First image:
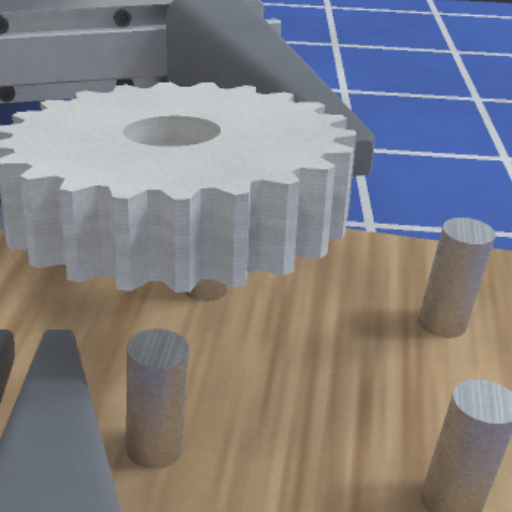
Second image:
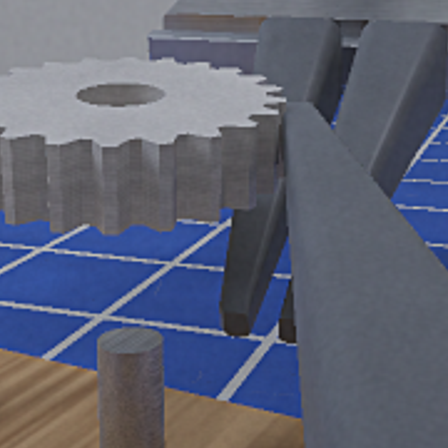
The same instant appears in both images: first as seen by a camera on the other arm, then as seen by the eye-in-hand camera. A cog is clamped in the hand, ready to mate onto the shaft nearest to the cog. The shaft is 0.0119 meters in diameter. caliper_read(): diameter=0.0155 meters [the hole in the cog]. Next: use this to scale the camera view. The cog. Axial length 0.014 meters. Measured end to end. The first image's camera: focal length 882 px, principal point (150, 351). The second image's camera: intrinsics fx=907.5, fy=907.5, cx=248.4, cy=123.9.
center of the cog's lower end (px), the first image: (172, 211)
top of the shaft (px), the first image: (158, 347)
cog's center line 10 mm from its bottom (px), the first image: (172, 153)
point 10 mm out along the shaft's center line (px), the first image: (159, 305)
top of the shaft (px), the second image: (130, 339)
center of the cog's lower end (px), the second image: (122, 169)
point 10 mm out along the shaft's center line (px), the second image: (128, 286)
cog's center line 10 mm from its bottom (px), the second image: (121, 115)
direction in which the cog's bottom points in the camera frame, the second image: [-0.02, 0.96, 0.29]
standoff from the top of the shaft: 30.9 mm
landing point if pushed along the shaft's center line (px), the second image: (126, 334)
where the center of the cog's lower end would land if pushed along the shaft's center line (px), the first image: (166, 355)

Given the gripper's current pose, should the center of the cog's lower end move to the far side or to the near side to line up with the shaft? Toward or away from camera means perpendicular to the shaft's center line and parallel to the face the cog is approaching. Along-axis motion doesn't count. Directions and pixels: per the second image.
near side

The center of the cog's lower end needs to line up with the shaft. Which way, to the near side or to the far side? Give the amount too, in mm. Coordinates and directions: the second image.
2.7 mm to the near side

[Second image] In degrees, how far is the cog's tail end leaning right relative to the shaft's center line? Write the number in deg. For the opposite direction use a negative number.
0

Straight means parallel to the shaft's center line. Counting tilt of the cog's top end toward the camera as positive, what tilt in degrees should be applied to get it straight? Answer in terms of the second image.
-8°

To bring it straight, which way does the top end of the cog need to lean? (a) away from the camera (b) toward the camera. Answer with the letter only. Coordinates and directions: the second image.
a

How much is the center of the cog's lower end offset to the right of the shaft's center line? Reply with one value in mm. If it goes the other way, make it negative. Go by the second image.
-0.6

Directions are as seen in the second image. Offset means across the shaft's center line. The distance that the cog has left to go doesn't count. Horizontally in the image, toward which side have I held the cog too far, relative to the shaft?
The left.

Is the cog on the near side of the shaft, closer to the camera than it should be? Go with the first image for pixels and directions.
Yes

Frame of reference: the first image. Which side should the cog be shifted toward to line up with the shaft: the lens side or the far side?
the far side
